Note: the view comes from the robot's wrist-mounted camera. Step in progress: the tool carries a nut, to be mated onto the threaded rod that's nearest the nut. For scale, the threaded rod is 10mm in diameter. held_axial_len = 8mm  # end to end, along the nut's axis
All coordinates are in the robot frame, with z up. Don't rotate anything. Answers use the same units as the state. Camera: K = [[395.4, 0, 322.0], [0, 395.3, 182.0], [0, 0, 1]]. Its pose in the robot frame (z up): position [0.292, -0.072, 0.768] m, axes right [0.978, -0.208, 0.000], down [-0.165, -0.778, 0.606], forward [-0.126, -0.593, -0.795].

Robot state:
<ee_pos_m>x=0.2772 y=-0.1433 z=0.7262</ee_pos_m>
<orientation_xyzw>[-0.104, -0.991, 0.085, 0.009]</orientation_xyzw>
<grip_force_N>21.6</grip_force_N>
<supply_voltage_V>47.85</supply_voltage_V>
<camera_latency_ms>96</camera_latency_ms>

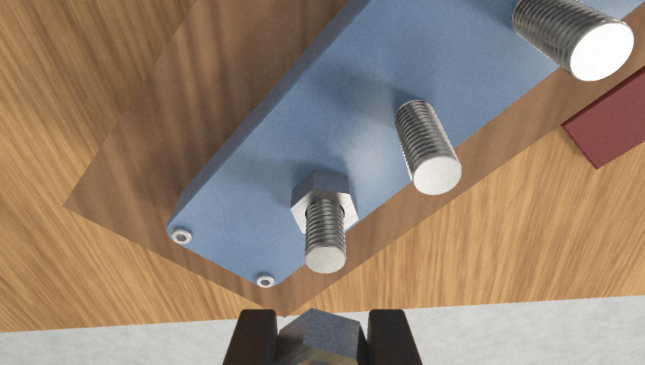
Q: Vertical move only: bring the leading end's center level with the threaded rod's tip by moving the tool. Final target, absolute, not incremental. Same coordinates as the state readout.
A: x=0.2772 y=-0.1433 z=0.7067
